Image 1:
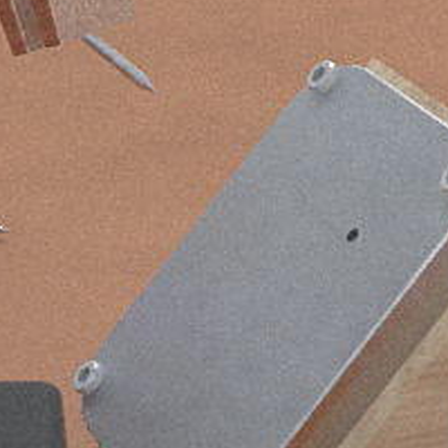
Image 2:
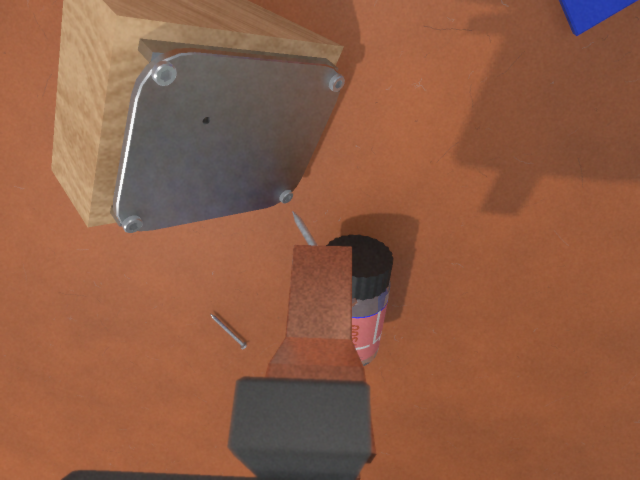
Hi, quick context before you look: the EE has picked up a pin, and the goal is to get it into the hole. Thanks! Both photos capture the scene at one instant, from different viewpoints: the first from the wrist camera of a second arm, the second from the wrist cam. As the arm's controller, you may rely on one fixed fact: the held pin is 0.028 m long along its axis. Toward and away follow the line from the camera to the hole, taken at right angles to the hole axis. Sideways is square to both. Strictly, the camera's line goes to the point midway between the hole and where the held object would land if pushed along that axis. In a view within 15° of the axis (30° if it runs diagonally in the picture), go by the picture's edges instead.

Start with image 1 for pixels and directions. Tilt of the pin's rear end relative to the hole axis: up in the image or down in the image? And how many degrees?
Up, 3 degrees
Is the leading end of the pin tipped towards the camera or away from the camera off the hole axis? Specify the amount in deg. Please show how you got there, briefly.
If it were straight, the pin would be seen about 64° from end-on
It's seen about 76° from end-on
Its rear end leans 76 - 64 = 12° away from the camera, so its leading end points towards the camera
Answer: Towards, 12 degrees
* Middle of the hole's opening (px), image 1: (352, 235)
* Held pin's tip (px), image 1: (157, 93)
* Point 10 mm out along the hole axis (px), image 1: (306, 201)
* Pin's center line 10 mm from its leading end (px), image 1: (103, 49)
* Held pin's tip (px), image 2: (292, 211)
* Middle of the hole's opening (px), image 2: (206, 120)
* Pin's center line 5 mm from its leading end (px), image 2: (302, 227)
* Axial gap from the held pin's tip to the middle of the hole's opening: 40.6 mm
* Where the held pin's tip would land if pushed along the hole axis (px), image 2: (208, 119)
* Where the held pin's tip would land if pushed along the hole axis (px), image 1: (351, 238)
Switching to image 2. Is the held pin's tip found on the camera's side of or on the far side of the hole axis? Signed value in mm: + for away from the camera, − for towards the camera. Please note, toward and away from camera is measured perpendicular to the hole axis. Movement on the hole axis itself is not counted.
0.2
